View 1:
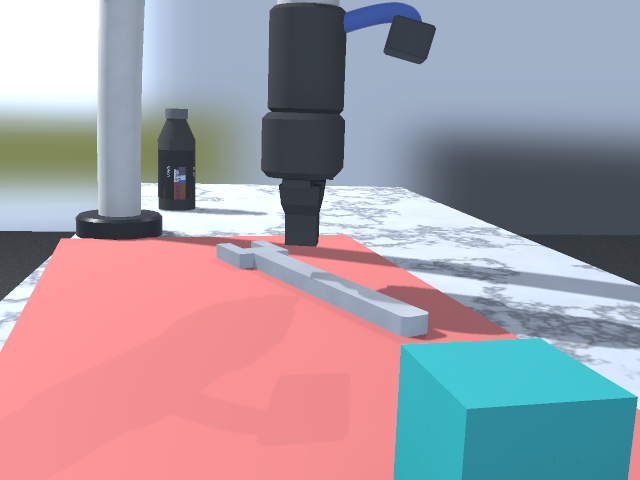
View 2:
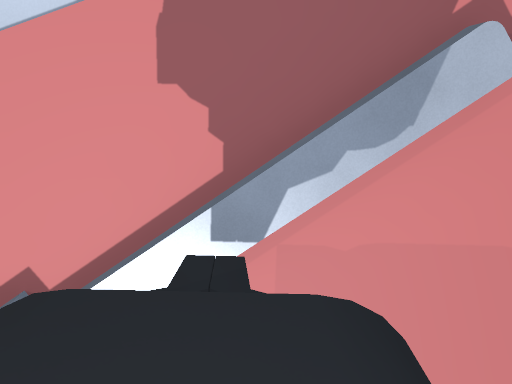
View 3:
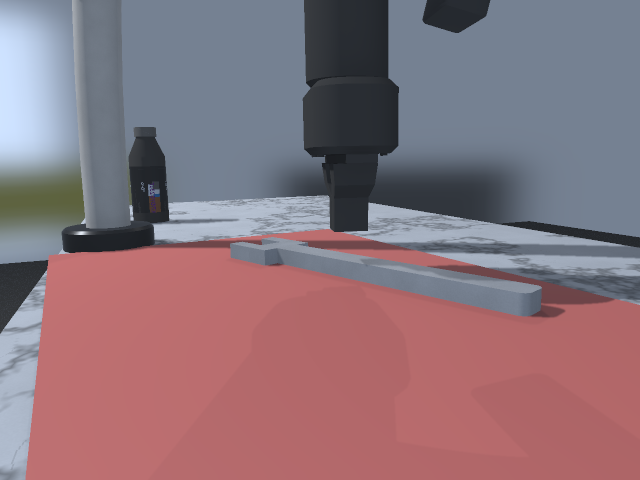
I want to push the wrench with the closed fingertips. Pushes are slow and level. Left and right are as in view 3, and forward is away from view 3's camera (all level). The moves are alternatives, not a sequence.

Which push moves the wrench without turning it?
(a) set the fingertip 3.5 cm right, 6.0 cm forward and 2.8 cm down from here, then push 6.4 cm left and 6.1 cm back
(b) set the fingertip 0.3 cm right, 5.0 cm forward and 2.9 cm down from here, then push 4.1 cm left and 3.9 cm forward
(b)

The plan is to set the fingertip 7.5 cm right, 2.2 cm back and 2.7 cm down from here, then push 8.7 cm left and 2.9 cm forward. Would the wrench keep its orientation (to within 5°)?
No.

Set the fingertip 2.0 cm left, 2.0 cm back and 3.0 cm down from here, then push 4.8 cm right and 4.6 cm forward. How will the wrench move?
It slides, and turns counterclockwise by about 25° (seen from above).

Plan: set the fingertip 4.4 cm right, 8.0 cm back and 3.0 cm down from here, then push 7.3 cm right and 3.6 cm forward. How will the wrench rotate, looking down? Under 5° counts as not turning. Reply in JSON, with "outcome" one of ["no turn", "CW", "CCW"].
{"outcome": "CCW"}

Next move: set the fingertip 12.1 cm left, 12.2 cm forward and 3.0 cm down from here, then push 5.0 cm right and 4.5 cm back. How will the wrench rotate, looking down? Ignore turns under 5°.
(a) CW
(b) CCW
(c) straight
c

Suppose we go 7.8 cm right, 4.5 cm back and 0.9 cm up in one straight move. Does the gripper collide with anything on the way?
No

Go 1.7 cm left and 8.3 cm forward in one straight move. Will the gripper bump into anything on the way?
No
